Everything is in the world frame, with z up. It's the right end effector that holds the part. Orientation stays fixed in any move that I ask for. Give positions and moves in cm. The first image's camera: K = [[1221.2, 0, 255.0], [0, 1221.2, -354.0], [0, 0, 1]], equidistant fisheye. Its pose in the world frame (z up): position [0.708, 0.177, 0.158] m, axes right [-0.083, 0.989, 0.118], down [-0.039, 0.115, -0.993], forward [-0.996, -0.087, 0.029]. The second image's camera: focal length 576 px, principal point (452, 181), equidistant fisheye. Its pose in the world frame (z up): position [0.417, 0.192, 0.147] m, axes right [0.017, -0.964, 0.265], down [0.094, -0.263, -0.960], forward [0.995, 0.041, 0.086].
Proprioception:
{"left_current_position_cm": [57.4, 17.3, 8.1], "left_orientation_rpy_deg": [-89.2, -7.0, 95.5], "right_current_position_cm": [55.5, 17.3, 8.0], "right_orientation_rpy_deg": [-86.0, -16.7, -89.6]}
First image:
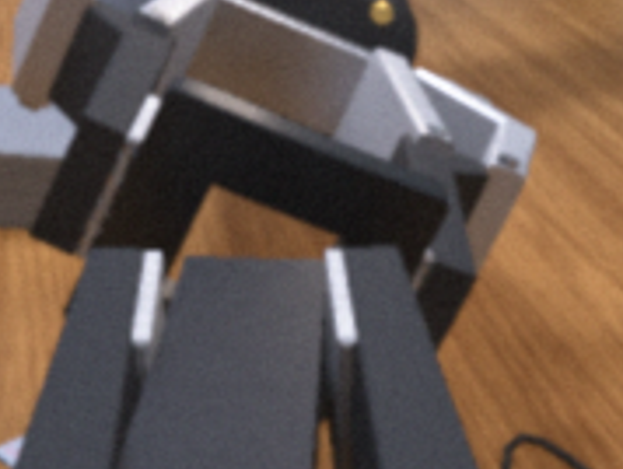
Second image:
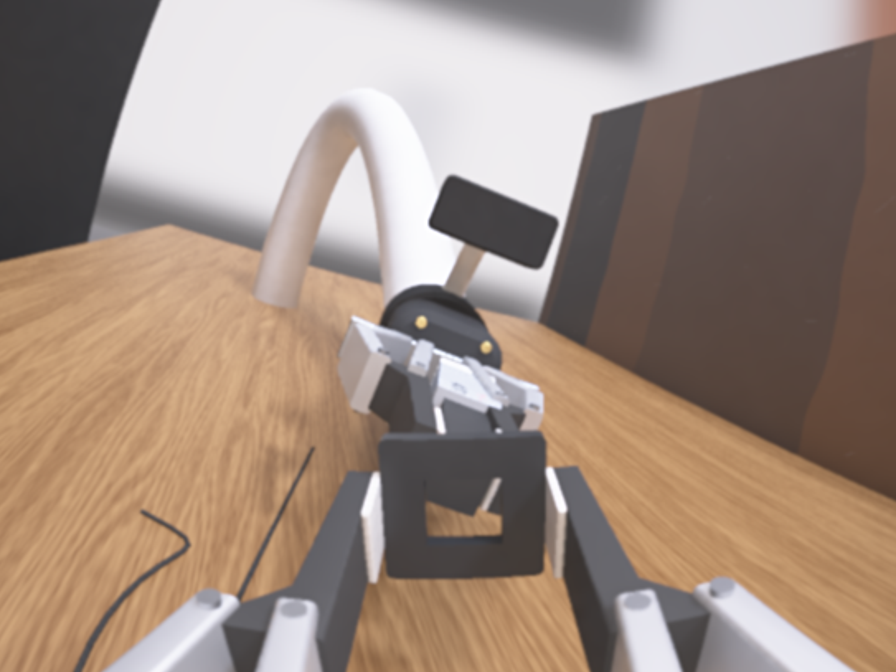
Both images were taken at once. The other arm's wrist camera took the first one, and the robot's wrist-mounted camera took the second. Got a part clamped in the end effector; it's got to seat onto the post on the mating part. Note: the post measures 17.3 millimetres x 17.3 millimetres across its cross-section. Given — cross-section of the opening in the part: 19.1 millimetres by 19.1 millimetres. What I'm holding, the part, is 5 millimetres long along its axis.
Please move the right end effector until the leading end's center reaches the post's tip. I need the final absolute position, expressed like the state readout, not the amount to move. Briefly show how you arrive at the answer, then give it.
Now at [55.5, 17.3, 8.0]
Move by [1.3, 0.2, 0.0]
x: 55.5 + 1.3 = 56.8
y: 17.3 + 0.2 = 17.5
z: 8.0 + 0.0 = 8.0
Answer: [56.8, 17.5, 8.0]

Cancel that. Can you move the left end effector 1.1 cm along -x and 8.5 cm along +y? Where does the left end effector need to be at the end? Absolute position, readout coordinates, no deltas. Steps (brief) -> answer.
Now at [57.4, 17.3, 8.1]
Move by [-1.1, 8.5, 0.0]
x: 57.4 - 1.1 = 56.3
y: 17.3 + 8.5 = 25.8
z: 8.1 + 0.0 = 8.1
Answer: [56.3, 25.8, 8.1]
